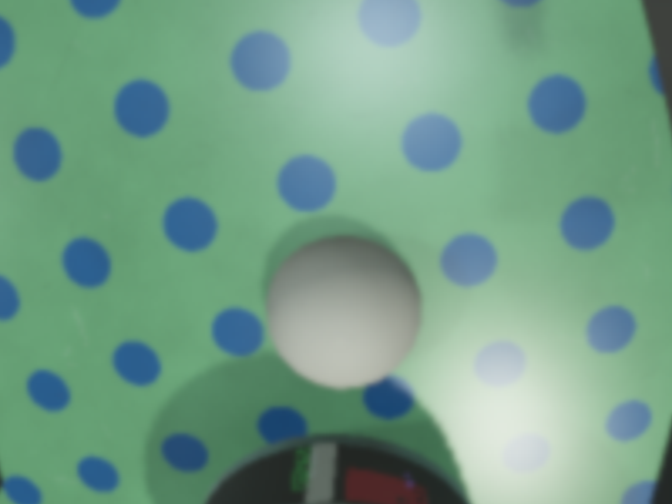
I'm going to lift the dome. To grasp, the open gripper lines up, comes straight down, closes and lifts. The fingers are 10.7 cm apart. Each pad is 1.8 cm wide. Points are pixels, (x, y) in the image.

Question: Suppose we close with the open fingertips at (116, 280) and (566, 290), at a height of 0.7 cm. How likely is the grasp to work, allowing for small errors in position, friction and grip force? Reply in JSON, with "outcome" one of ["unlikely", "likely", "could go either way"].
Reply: {"outcome": "could go either way"}
